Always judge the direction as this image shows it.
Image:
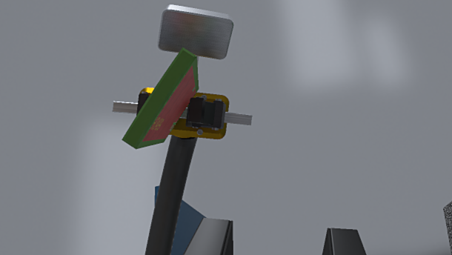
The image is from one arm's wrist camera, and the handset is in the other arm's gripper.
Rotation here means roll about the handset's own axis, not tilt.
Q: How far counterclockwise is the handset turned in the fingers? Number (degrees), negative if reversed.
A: -27
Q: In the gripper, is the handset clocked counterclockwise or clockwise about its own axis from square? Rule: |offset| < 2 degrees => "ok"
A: Clockwise
